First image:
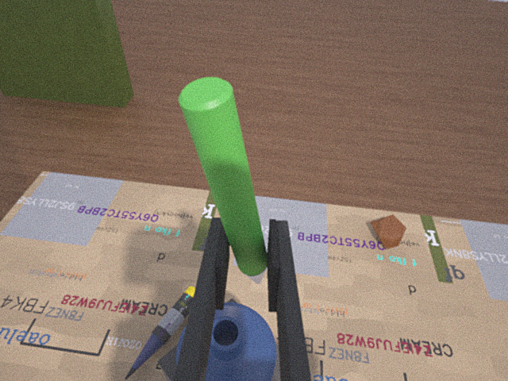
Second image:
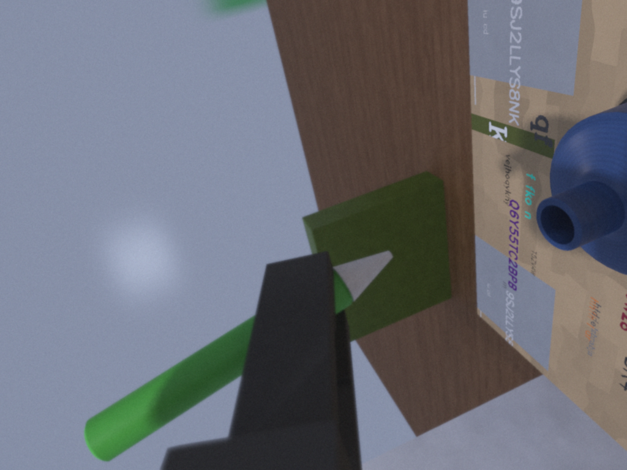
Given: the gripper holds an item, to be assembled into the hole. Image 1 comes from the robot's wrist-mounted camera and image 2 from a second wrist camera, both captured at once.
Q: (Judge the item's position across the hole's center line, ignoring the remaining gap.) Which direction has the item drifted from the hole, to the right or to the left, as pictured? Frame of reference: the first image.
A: It has drifted to the right.

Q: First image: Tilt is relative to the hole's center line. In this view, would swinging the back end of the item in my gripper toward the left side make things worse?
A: Yes

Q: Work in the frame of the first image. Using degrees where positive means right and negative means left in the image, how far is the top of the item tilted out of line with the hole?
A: -9.9°

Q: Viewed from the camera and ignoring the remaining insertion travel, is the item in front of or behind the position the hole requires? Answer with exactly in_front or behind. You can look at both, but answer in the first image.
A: in_front

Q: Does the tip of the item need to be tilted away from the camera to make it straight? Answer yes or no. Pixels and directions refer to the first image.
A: no

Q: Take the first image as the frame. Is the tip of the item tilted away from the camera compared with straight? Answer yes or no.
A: yes
